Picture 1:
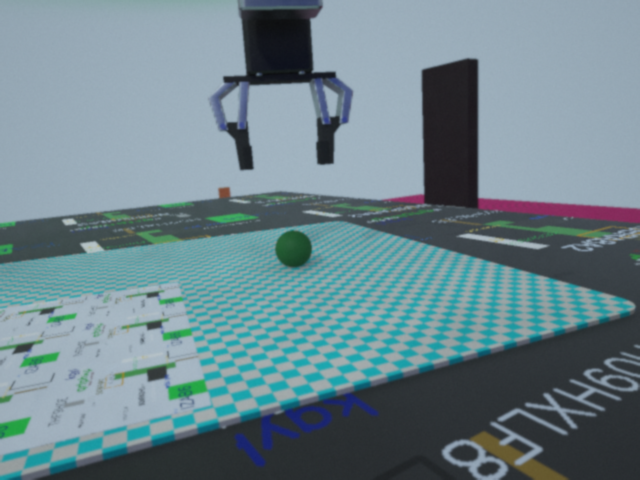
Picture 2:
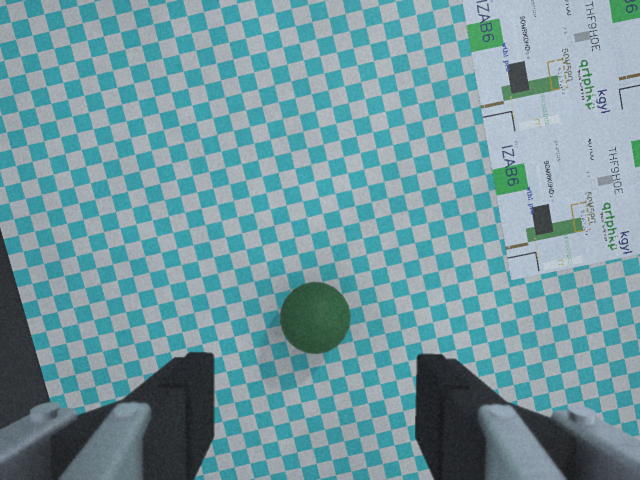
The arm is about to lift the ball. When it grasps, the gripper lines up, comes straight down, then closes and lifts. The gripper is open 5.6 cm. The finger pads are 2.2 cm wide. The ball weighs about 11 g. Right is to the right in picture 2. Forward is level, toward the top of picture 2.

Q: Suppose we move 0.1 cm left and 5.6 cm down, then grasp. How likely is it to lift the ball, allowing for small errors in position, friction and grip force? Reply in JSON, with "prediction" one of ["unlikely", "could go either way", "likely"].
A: {"prediction": "unlikely"}

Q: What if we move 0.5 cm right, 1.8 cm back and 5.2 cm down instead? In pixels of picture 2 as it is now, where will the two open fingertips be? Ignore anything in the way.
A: (261, 380) and (395, 381)
